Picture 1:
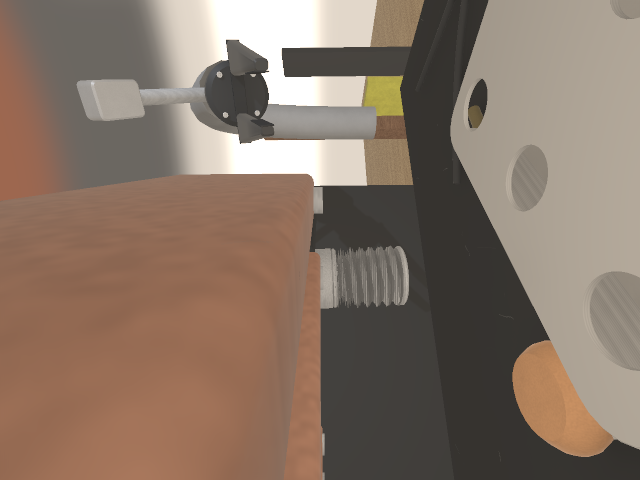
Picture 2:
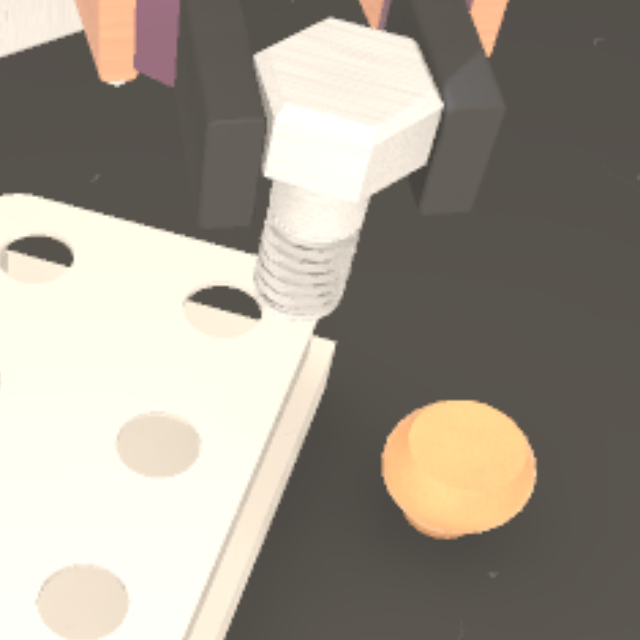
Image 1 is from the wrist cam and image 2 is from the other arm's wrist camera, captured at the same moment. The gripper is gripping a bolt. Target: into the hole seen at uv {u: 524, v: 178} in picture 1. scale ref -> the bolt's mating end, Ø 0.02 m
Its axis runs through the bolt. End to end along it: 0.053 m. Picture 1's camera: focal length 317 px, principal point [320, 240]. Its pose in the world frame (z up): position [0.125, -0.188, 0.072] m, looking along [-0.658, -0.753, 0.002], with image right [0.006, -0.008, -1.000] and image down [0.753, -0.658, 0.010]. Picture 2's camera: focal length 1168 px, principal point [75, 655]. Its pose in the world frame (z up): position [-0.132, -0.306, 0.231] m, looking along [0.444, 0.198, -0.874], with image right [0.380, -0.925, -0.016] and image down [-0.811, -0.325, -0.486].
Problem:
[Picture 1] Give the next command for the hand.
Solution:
Move the bolt 30.7 mm toward the top of the picture and 2.2 mm to the near side. Then guide it straight in.
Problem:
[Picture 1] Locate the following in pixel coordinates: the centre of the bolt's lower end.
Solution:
[401, 275]
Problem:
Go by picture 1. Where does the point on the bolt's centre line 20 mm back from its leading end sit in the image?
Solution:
[340, 277]
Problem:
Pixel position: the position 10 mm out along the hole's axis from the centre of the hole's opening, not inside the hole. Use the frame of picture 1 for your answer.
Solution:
[493, 179]
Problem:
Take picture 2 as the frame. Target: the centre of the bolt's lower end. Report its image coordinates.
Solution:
[296, 291]
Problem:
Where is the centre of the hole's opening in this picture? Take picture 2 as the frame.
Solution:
[158, 444]
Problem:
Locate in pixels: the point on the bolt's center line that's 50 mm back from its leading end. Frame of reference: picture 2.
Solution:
[347, 83]
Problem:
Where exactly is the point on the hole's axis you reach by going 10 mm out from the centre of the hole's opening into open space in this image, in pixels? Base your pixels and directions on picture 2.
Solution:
[160, 416]
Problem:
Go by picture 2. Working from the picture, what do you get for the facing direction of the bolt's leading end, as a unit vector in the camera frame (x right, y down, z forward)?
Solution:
[-0.02, 0.48, 0.88]
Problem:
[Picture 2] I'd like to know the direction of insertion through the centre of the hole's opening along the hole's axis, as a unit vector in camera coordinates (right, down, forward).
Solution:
[0.02, 0.49, 0.87]
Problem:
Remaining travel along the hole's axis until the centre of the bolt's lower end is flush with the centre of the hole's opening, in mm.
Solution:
38.4 mm
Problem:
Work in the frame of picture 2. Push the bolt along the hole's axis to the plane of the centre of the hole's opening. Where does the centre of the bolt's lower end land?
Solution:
[273, 408]
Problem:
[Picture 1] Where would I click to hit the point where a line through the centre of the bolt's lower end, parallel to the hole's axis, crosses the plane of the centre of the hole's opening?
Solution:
[519, 274]
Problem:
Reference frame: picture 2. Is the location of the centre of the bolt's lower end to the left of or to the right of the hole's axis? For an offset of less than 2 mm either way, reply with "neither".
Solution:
right
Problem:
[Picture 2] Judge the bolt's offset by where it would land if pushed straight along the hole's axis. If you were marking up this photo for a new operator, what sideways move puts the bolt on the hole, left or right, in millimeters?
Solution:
Left, 26.7 mm
